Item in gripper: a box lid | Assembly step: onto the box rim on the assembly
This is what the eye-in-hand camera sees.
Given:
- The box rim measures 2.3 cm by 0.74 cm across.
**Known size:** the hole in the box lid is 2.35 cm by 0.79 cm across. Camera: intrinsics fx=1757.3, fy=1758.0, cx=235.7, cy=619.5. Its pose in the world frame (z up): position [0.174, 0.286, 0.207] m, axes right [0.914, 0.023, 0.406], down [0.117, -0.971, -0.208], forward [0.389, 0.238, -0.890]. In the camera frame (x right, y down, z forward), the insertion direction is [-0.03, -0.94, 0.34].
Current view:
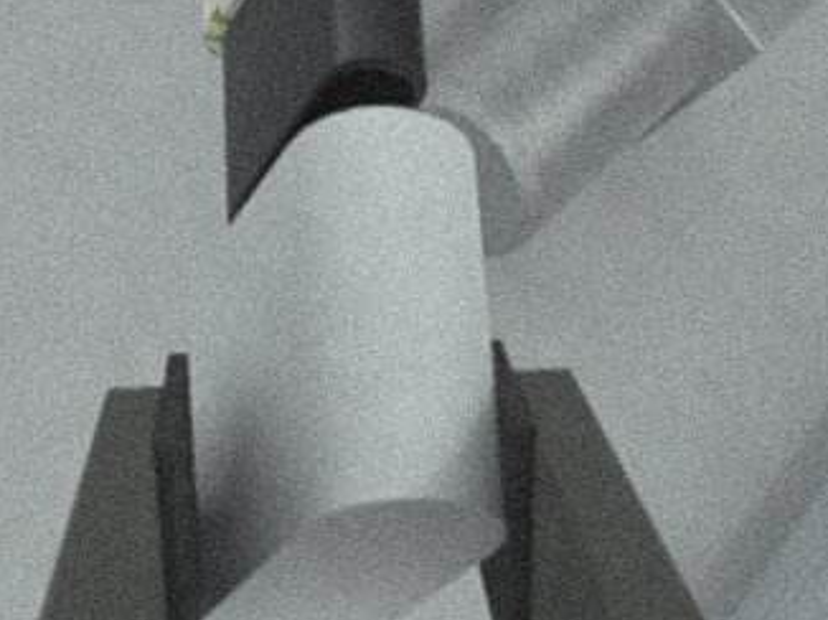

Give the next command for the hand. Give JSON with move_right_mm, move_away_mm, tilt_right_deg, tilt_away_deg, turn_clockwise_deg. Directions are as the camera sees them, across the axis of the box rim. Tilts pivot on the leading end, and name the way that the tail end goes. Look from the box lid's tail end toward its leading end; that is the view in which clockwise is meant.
{"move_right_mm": 0.1, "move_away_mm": 0.0, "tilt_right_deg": 0, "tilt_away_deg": 0, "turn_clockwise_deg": 0}

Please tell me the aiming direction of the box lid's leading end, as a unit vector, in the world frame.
[0.00, 0.99, -0.13]

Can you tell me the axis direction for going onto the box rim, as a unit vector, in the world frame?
[0.00, 0.99, -0.12]

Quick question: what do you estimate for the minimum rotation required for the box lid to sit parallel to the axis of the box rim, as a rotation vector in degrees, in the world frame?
[0, 0, 0]

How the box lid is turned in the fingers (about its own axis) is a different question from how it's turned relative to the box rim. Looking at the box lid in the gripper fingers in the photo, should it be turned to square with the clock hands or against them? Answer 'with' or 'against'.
against

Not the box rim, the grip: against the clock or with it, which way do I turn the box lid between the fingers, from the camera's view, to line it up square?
against

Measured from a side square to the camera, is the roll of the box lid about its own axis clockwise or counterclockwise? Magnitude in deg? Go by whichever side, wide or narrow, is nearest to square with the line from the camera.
Clockwise, 27°
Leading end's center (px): [323, 226]
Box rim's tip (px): [321, 157]
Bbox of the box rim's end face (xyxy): [229, 56, 426, 242]
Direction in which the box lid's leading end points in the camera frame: [-0.03, -0.94, 0.35]
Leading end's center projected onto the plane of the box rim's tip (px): [320, 157]
